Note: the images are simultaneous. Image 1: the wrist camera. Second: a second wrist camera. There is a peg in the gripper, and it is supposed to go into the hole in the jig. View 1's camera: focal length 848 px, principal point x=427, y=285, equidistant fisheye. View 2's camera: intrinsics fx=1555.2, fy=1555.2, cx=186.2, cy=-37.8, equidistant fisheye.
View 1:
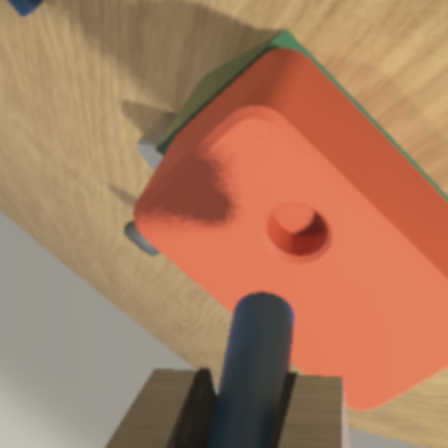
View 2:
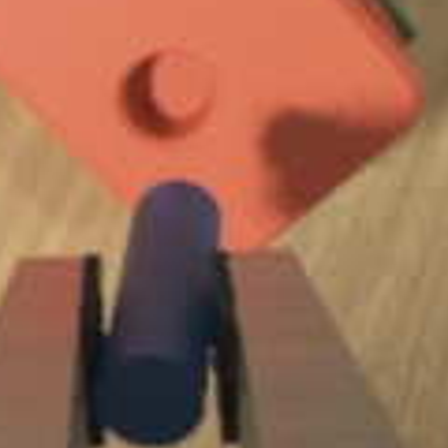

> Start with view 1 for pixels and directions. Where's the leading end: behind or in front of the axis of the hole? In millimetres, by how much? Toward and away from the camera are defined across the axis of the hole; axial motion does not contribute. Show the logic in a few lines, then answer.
View 1: leading end at x=264, y=316, hole at x=296, y=233
View 2: leading end at x=177, y=220, hole at x=169, y=100
Let g be the gap along the axis, d the offset away from view 1's camera, and s the offset to the right in view 1
s ≈ -1.4 mm
In view 1 it looks 15.9 mm out along the axis: 0.58 g + 0.81 d + 0.01 s = 15.9
In view 2 it looks 15.1 mm out along the axis: 0.36 g - 0.87 d - 0.34 s = 15.1
Solving: g = 32.3 mm, d = -3.5 mm
=> In front, 3.5 mm

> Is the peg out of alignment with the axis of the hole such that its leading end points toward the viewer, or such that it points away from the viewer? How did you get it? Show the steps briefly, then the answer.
If it were straight, the peg would be seen about 41° from end-on
It's seen about 40° from end-on
Its tail end leans 41 - 40 = 1° toward the viewer, so its leading end points away from the viewer
=> Away

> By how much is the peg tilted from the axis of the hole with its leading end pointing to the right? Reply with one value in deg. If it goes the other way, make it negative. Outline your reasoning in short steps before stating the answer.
Leading end at x=264, y=316
30 mm back along its center line: x=246, y=439
If it were straight, that would be at x=228, y=439
The difference has a component of 16.7 px to the right
At about 6.48 px/mm, that's 16.7 / 6.48 = 2.6 mm
Its tail end leans asin(2.6 / 30) = 5° that way, so its leading end points to the left
=> -5

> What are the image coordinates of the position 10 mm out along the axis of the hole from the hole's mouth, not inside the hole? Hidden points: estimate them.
x=288, y=261

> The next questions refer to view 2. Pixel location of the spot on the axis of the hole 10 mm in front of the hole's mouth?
x=170, y=126

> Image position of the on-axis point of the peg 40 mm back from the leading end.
x=152, y=387

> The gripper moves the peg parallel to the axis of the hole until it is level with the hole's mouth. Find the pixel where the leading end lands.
x=171, y=124

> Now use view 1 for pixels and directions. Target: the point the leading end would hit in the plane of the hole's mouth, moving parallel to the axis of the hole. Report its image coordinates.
x=293, y=218

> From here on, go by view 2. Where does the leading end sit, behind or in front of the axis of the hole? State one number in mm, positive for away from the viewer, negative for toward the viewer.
3.7

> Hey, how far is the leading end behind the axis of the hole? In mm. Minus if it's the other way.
3.7
